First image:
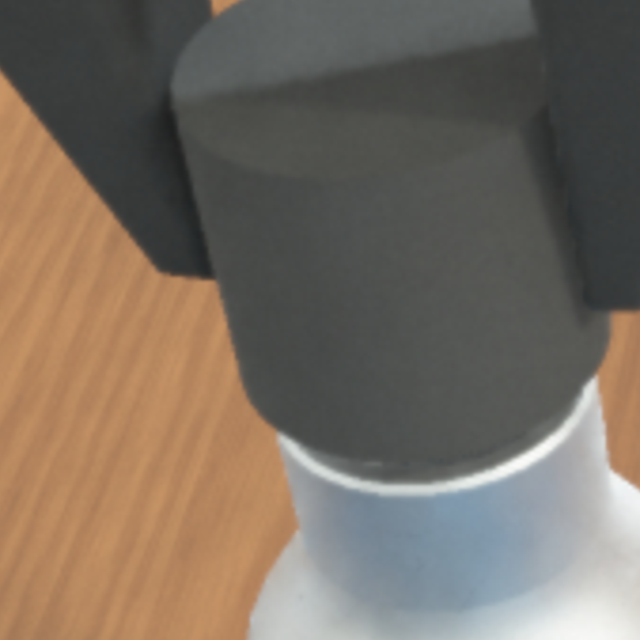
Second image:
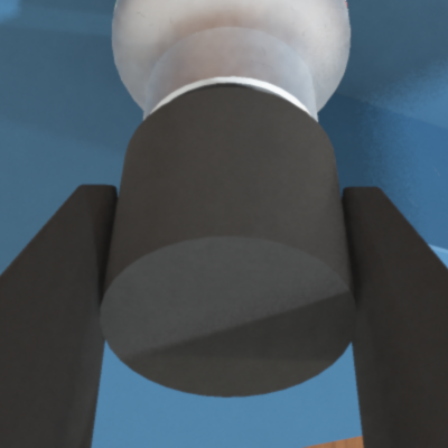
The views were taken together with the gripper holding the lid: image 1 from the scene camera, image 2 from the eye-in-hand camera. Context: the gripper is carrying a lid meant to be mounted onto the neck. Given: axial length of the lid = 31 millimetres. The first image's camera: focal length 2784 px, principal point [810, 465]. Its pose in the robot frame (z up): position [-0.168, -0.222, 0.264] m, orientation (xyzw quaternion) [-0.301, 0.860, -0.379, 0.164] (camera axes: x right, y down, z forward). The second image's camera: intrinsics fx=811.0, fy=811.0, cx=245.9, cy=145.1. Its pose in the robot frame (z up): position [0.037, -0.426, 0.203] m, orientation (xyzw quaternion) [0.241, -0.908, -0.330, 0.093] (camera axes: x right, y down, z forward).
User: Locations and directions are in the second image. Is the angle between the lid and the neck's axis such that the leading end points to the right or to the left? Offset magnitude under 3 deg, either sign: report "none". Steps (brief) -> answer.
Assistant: Leading end at [230, 171]
30 mm back along its center line: [229, 320]
If it were straight, that would be at [229, 319]
The difference has a component of 0.0 px to the left
At about 7.4 px/mm, that's 0.0 / 7.4 = 0.0 mm
Its rear end leans asin(0.0 / 30) = 0° that way
Final answer: none
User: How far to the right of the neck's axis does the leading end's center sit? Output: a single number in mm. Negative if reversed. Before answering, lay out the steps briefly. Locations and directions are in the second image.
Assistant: Leading end at [230, 171], neck at [230, 153]
Gap along the axis ≈ 4.7 mm
Pushed straight on, it lands at [230, 152]
Its miss has a component of 0.0 px to the right
Scale that way ≈ 5.96 px/mm
Offset = 0.0 / 5.96 = 0.0 mm
Final answer: 0.0
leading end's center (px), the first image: [426, 342]
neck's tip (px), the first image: [433, 381]
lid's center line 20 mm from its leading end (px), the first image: [393, 165]
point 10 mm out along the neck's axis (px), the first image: [418, 297]
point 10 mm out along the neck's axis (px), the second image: [230, 194]
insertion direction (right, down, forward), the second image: [-0.01, -0.64, 0.77]
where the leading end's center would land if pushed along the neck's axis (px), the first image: [433, 381]
